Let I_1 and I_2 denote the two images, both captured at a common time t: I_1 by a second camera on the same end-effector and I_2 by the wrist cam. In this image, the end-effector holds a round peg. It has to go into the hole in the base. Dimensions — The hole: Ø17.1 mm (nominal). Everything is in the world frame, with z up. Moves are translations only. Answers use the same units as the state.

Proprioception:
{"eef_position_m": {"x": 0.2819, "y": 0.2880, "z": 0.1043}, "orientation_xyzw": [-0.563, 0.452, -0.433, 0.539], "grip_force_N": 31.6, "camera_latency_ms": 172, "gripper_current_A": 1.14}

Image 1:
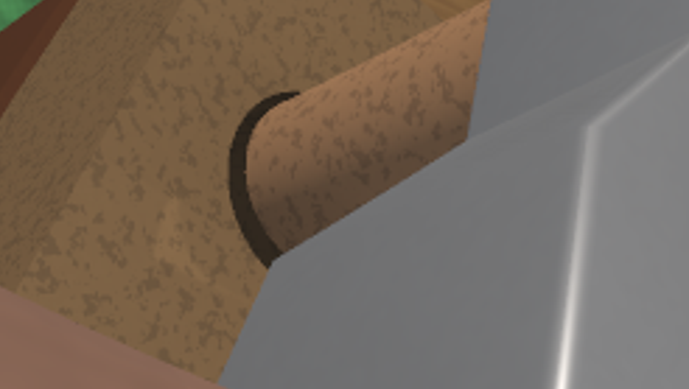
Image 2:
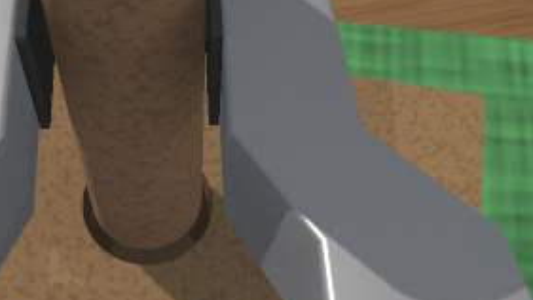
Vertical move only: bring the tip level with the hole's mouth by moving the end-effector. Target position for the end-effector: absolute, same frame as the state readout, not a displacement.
{"x": 0.2819, "y": 0.2880, "z": 0.1041}
